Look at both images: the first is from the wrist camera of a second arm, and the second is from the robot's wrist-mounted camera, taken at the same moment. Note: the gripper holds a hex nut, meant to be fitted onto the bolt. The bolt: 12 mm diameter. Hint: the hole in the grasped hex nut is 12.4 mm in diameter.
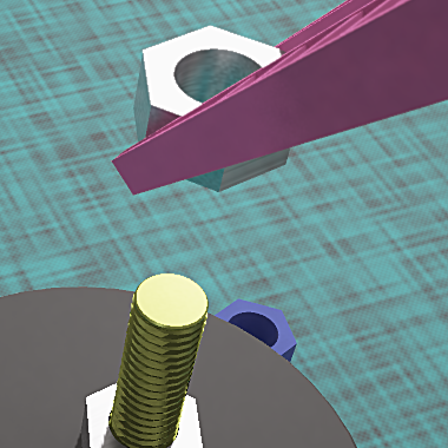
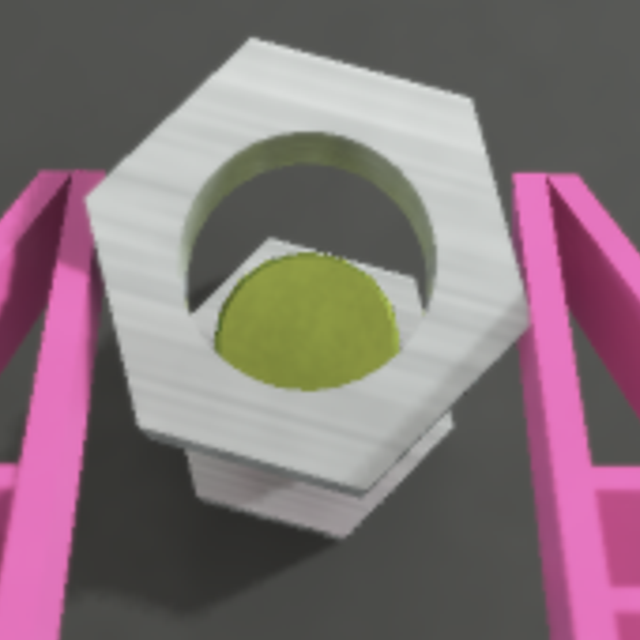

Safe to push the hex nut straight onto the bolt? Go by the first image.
Yes. It's lined up and straight, so guide it straight on.
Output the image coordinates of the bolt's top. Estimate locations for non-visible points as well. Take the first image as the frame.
(171, 299)
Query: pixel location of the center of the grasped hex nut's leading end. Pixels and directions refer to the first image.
(207, 137)
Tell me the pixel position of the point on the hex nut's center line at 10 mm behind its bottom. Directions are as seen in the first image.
(220, 78)
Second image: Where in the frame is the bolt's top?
(307, 344)
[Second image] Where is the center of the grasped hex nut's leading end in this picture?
(307, 283)
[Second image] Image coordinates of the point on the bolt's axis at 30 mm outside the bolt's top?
(307, 291)
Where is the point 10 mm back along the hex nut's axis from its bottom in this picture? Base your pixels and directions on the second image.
(307, 260)
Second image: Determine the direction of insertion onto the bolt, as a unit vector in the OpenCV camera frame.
[-0.03, 0.27, 0.96]
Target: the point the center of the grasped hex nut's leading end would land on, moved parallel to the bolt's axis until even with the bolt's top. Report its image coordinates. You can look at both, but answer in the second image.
(306, 343)
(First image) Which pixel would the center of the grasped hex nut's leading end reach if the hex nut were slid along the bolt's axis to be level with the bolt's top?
(171, 299)
